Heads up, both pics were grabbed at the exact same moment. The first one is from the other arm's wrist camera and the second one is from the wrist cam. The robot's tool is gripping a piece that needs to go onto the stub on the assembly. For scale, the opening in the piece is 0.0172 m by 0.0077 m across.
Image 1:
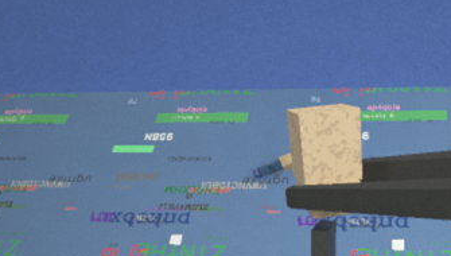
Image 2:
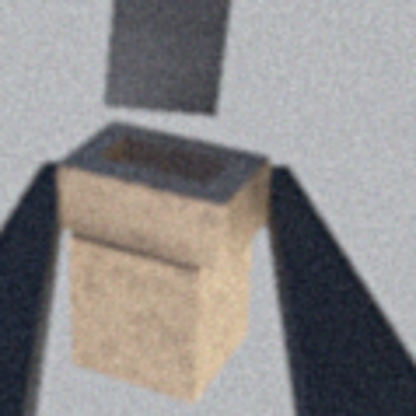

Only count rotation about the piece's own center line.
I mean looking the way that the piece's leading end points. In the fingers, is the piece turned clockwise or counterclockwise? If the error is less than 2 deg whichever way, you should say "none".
Counterclockwise

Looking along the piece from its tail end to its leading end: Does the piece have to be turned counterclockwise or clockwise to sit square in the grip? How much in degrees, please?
27 deg clockwise

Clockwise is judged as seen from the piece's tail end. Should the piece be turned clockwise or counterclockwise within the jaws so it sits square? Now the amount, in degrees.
27 deg clockwise

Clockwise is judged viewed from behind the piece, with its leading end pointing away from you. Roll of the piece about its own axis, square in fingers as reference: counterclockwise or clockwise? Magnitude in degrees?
27 deg counterclockwise
